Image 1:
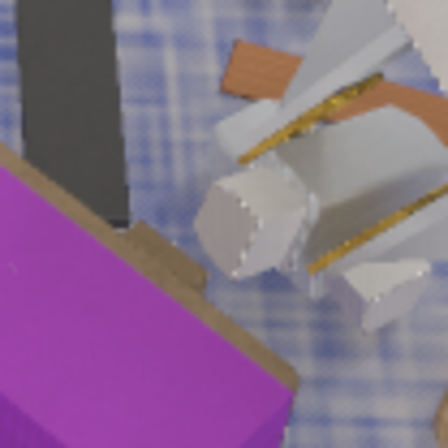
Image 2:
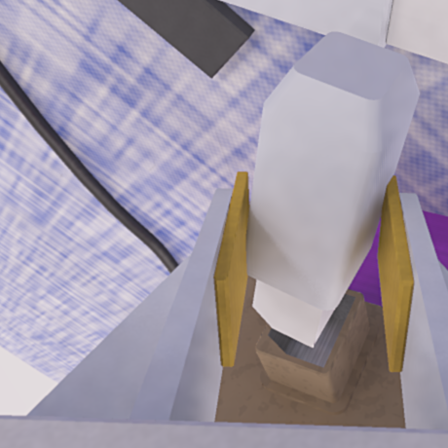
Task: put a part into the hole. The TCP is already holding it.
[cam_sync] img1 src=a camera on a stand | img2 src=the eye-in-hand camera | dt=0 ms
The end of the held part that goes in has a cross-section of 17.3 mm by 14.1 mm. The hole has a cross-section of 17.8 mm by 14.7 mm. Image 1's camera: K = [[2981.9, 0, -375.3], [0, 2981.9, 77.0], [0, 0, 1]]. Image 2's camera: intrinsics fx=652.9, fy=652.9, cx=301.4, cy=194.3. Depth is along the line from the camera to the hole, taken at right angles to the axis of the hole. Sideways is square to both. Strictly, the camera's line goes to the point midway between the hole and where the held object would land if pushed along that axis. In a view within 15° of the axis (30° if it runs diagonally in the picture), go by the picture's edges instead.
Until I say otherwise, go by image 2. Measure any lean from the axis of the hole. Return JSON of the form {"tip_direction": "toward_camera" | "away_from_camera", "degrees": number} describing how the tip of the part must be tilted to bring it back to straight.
{"tip_direction": "away_from_camera", "degrees": 3}

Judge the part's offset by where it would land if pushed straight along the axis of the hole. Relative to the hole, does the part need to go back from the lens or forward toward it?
Back from the lens, 3.5 mm.

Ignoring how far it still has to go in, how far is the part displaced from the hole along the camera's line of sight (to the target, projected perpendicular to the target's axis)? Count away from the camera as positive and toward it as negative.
-3.5 mm

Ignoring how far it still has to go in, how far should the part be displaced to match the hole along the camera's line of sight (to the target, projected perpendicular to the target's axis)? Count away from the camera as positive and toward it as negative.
+3.5 mm

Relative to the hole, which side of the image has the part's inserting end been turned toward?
Left

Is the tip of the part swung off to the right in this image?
No.
